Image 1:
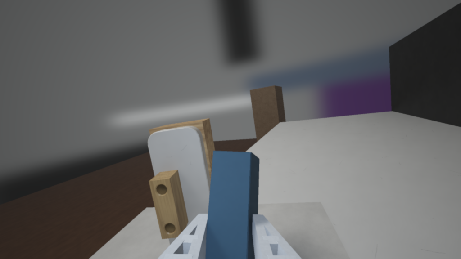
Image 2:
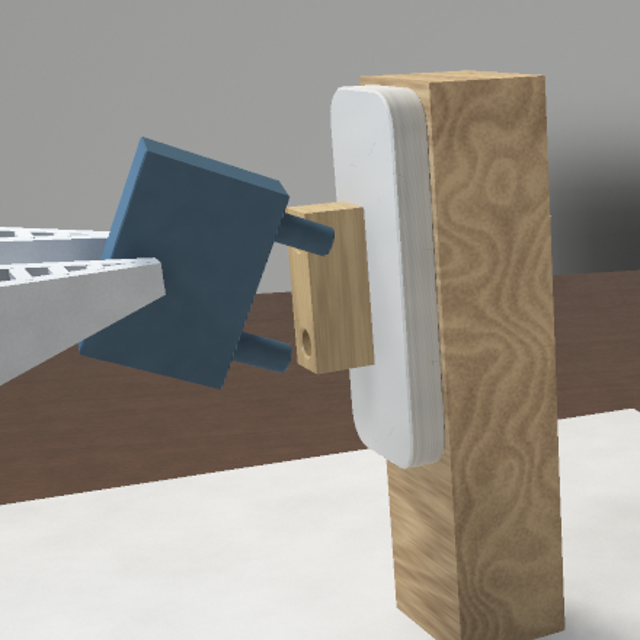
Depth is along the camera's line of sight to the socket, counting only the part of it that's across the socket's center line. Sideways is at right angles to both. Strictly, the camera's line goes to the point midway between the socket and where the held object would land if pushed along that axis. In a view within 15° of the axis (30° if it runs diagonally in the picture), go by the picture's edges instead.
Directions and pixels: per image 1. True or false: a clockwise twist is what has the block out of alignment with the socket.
True
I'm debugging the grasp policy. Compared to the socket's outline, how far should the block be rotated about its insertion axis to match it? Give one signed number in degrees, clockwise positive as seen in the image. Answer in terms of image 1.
-10°
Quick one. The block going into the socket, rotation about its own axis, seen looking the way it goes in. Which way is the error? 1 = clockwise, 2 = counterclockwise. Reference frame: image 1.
1
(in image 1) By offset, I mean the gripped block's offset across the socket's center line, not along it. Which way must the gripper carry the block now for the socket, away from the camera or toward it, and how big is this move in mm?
Away from the camera, 43 mm.
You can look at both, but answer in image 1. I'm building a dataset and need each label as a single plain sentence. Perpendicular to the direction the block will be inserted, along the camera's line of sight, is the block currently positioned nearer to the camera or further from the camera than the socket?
It is positioned nearer to the camera.
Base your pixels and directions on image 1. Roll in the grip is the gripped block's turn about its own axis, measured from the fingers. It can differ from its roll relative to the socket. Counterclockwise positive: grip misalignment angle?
-3°
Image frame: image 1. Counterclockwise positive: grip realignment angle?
+3°
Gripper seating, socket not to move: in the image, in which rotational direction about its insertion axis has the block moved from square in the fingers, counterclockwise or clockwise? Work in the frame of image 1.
Clockwise
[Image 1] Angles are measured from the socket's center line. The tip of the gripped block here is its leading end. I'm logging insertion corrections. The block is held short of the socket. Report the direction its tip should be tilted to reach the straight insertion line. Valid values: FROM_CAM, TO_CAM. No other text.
TO_CAM
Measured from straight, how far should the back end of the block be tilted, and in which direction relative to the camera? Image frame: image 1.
16°, away from the camera
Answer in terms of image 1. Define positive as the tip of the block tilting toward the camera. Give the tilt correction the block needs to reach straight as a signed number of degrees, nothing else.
16
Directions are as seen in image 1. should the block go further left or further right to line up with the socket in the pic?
further left
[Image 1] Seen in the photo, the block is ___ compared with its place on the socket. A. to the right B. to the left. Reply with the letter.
A
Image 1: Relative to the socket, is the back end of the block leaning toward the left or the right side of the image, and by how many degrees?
Toward the left side, 18 degrees
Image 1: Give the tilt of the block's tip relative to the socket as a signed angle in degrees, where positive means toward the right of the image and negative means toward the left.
+18°
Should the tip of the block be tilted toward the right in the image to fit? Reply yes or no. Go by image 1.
no
